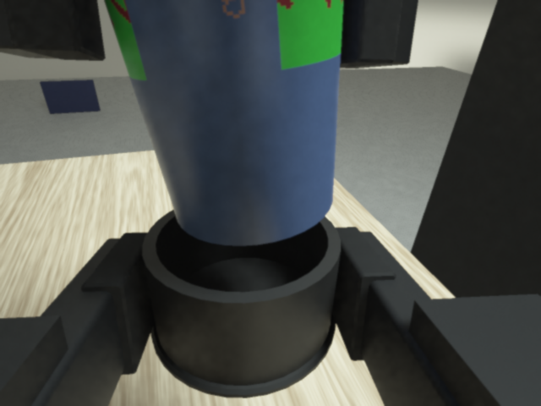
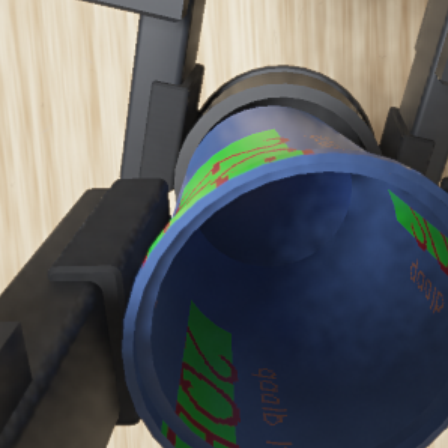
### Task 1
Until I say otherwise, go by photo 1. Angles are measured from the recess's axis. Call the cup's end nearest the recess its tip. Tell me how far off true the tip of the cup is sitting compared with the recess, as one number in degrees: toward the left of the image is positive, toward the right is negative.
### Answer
-7°
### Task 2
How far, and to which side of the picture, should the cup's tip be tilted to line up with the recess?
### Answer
7° to the left
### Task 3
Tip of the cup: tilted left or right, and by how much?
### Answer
Right by 7°
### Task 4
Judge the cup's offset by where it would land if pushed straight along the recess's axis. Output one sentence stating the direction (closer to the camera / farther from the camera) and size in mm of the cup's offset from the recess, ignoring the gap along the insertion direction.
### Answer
The cup is 3 mm closer to the camera.
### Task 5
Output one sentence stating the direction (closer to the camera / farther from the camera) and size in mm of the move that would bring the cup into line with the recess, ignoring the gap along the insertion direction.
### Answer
Move it 3 mm farther from the camera.
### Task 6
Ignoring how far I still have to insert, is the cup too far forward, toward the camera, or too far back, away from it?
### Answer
It's too far forward.
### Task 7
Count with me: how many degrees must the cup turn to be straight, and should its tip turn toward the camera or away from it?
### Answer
2 degrees, toward the camera.
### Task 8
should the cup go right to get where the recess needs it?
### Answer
no
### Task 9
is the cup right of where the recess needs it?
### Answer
yes
